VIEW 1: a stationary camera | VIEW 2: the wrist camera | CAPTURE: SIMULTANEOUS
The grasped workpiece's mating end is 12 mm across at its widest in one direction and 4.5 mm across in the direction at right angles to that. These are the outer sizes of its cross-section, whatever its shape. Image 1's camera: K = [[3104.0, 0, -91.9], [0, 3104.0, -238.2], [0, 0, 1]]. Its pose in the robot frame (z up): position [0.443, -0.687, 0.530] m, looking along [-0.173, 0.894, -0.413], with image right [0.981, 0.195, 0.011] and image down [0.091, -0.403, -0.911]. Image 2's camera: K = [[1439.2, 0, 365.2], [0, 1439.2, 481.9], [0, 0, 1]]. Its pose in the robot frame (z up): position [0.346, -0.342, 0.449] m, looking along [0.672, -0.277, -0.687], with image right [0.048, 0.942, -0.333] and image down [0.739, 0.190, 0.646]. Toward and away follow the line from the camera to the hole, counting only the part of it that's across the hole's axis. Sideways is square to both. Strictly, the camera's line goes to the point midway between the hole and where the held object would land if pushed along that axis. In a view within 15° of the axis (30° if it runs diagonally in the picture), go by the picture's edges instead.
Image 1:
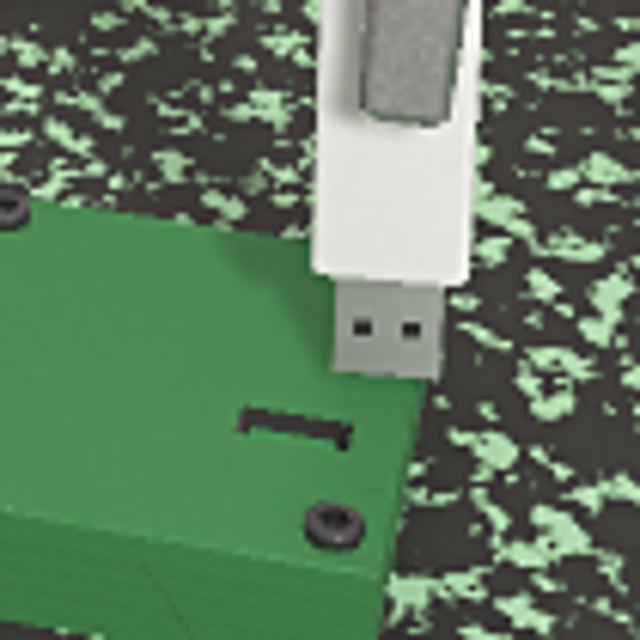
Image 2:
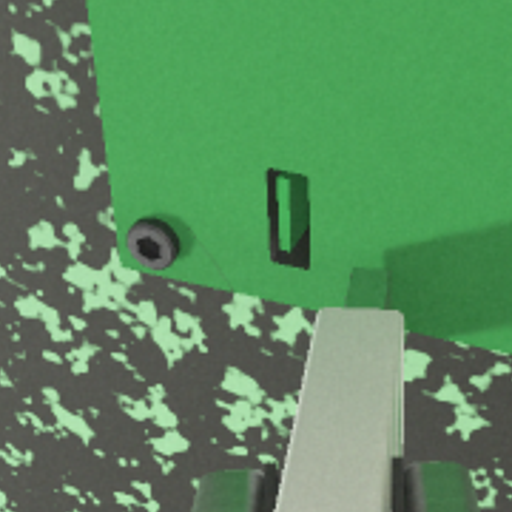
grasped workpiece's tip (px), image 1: x=386, y=370
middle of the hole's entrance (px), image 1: x=294, y=428
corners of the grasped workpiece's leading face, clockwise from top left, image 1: x=334, y=358, x=441, y=368, x=439, y=382, x=331, y=372
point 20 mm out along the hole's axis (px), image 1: x=305, y=275
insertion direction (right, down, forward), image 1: [-0.01, 0.91, 0.41]
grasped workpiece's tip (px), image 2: x=372, y=312
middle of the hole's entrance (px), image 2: x=288, y=220
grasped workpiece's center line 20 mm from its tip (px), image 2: x=355, y=418
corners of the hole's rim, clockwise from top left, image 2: x=265, y=167, x=308, y=175, x=310, y=270, x=270, y=262
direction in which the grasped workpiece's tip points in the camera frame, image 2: [0.09, -0.64, 0.77]
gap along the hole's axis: 2.0 mm
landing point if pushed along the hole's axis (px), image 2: x=377, y=302
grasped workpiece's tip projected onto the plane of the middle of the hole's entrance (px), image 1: x=385, y=384

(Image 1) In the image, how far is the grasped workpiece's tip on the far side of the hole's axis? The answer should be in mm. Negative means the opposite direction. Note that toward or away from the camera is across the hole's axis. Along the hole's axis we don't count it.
10.0

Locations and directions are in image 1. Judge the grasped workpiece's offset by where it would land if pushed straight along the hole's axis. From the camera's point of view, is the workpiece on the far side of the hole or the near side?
The far side

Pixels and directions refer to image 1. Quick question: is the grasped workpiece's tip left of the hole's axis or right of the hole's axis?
right

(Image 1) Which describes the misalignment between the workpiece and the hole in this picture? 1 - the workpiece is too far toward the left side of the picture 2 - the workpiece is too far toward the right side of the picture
2

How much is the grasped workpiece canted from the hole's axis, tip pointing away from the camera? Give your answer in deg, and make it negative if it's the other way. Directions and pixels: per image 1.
-14.4

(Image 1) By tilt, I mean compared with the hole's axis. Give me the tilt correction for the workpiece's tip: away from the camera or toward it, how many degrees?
Away from the camera, 14.4°

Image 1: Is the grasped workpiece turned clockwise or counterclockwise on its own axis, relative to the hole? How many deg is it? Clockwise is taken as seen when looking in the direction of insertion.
counterclockwise, 2.2 degrees

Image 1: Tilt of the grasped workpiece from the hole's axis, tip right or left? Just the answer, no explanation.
right

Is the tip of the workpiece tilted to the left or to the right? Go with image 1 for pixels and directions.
The tip is tilted to the right.

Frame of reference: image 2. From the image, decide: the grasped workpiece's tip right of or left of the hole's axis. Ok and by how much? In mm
right, 13.5 mm

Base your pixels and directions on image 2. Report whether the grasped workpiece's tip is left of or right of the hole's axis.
right

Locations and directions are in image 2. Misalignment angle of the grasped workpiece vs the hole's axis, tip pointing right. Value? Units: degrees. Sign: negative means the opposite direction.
-10.9

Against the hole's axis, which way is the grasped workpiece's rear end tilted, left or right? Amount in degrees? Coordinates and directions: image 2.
right, 10.9 degrees
